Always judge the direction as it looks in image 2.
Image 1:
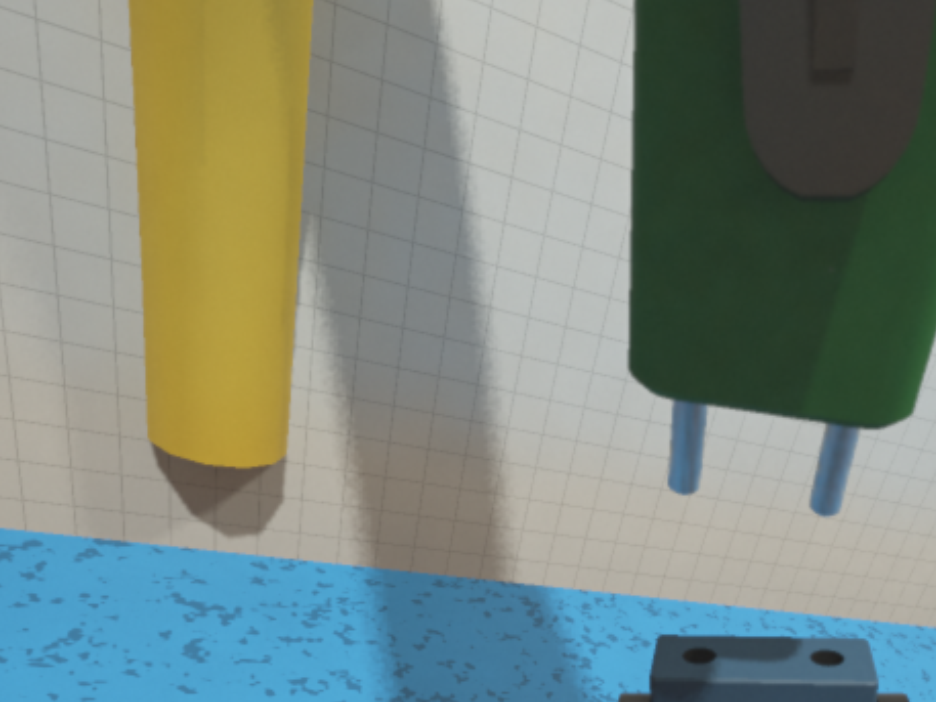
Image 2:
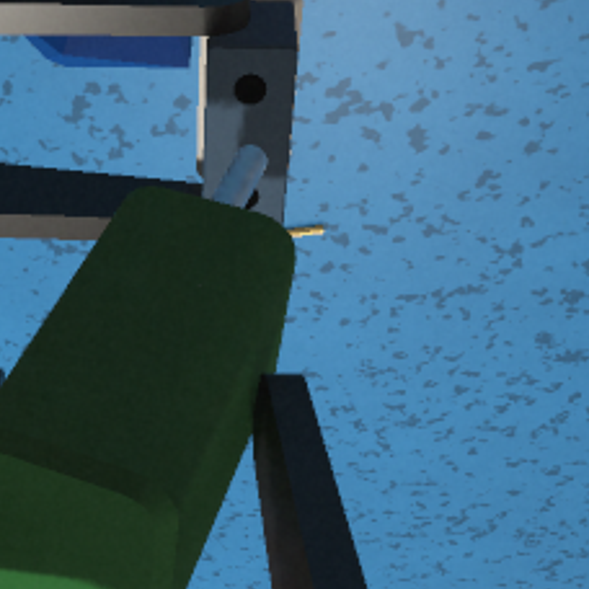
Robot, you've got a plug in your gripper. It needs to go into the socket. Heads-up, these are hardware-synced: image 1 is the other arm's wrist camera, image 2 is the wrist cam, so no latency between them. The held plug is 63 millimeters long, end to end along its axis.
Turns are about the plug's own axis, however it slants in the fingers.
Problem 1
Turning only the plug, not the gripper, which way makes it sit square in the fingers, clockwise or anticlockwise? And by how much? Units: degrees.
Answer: 1° clockwise
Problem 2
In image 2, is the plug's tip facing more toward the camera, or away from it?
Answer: away
